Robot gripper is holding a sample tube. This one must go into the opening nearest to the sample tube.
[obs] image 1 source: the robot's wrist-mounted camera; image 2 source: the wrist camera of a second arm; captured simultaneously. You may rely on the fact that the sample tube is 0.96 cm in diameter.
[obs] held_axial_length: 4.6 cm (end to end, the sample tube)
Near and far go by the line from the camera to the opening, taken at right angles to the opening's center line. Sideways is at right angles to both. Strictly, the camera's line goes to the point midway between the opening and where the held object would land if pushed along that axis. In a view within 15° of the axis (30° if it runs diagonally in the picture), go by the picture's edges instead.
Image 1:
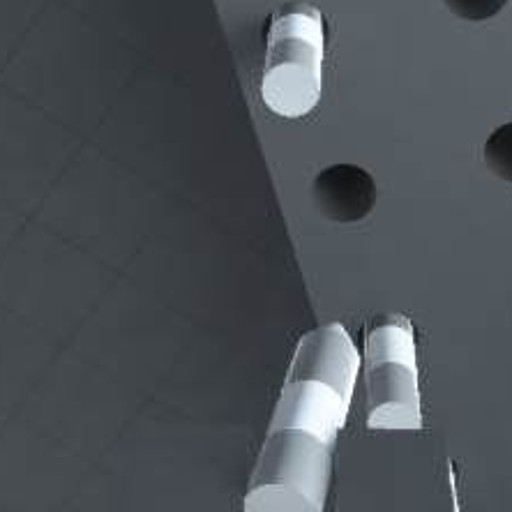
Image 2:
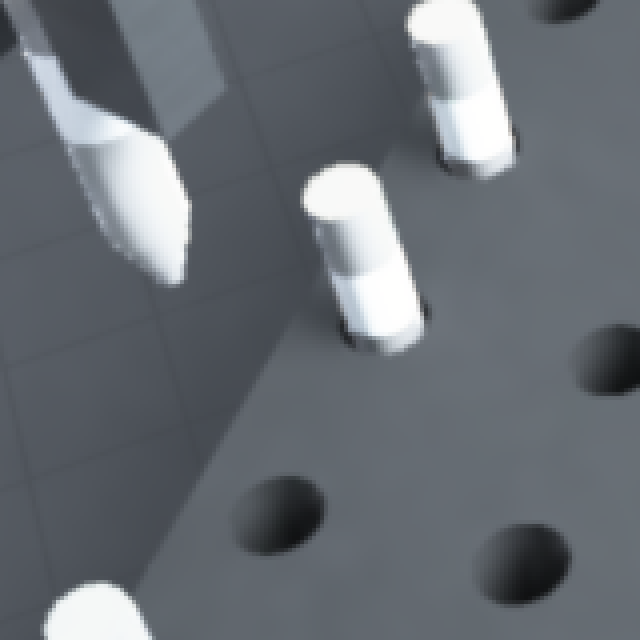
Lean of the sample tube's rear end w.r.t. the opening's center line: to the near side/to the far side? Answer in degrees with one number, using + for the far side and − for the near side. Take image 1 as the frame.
-6
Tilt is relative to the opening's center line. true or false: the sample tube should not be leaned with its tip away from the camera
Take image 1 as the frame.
true
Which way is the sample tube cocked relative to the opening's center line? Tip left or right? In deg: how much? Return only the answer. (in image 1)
Right, 9°
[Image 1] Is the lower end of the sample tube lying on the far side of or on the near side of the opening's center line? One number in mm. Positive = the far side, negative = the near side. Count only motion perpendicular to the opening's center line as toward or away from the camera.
-0.3
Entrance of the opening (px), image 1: x=343, y=193
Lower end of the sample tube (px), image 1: x=335, y=329
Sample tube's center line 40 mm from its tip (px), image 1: x=288, y=488
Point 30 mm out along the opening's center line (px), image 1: x=345, y=279
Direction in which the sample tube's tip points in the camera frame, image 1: [0.19, -0.21, 0.96]
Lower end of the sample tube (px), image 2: x=171, y=279
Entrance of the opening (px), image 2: x=277, y=515
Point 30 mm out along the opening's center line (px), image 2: x=214, y=366
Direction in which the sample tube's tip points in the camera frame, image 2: [0.15, 0.79, 0.60]
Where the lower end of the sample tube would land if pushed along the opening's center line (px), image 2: x=268, y=508
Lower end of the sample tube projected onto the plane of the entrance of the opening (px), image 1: x=335, y=191
